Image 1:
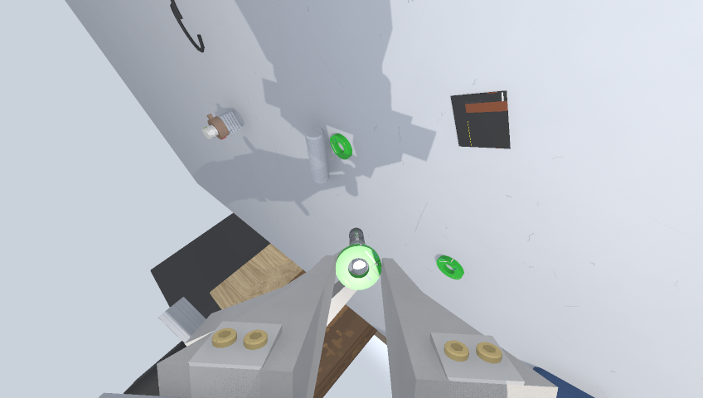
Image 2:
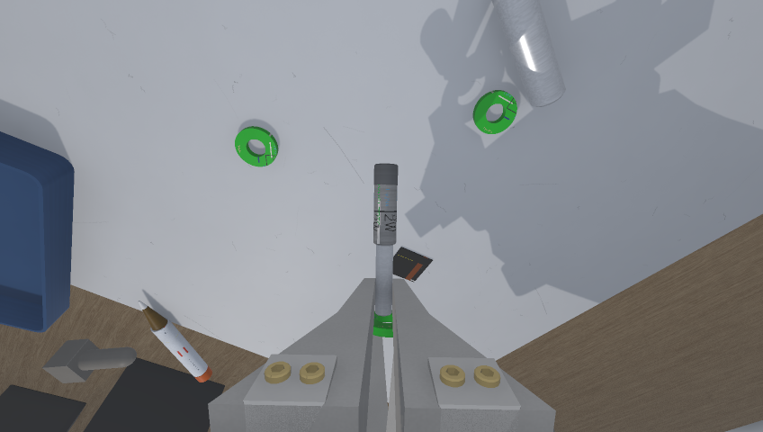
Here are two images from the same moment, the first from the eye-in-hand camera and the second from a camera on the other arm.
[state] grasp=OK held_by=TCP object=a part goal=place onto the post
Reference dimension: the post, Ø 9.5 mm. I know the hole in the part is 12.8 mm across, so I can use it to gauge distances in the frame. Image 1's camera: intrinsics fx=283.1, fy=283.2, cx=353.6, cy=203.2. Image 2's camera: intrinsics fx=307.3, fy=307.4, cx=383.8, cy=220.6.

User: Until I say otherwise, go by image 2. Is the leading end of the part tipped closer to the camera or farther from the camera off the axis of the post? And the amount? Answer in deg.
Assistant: 0°
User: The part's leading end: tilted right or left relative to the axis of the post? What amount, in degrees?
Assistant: 1° right
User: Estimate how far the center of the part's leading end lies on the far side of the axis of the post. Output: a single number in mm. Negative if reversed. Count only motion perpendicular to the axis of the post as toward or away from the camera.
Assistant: +1
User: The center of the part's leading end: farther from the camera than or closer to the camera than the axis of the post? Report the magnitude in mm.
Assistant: 1 mm farther
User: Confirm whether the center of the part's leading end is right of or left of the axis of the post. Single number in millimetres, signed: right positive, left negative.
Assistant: +2
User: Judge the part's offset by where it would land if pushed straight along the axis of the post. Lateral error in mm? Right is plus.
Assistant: 2 mm
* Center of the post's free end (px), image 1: (359, 267)
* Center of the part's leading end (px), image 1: (358, 265)
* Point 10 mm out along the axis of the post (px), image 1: (360, 273)
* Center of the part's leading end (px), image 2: (387, 318)
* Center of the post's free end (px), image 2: (383, 313)
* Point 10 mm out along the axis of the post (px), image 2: (383, 330)
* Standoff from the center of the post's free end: 3 mm
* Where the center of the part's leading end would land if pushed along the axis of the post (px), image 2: (387, 312)
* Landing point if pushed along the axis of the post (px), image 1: (358, 263)
